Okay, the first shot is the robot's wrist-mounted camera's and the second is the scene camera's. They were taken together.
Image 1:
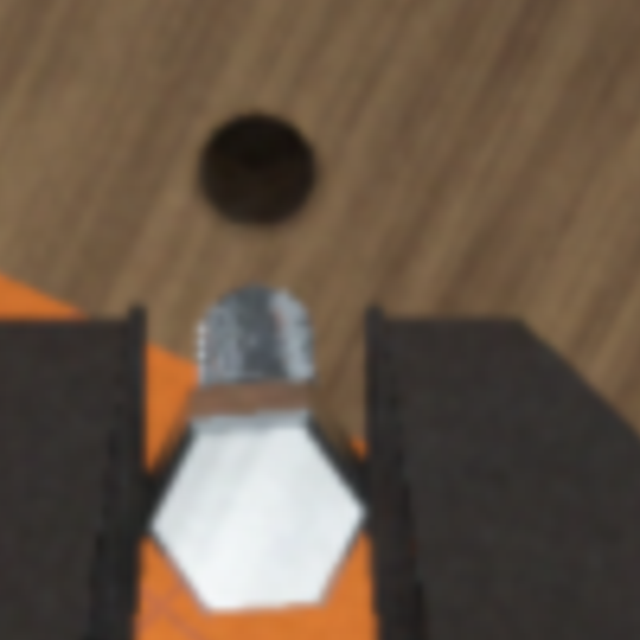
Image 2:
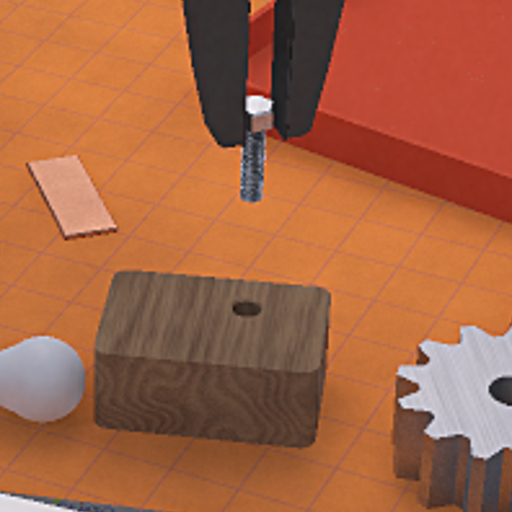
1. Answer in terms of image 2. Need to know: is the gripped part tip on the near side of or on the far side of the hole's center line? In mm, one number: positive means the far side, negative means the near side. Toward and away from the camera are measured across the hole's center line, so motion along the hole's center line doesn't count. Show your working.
Image 2: tip at (251, 197), hole at (246, 307)
Image 1: tip at (256, 337), hole at (257, 173)
Let g be the gap along the axis, d the offset away from image 2's camera, and s the offset to the right in image 2
s ≈ 0.1 mm
In image 2 it looks 28.2 mm out along the axis: 0.82 g + 0.57 d = 28.2
In image 1 it looks 8.6 mm out along the axis: 0.25 g + 0.91 d - 0.34 s = 8.6
Solving: g = 34.4 mm, d = 0.0 mm
=> 0.0
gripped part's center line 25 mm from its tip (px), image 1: (256, 500)
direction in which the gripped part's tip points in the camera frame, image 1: [0.00, -0.18, 0.98]
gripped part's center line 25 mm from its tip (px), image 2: (254, 112)
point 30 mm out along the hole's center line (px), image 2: (250, 211)
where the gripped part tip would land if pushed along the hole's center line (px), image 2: (246, 307)
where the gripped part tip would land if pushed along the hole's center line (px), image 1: (256, 173)
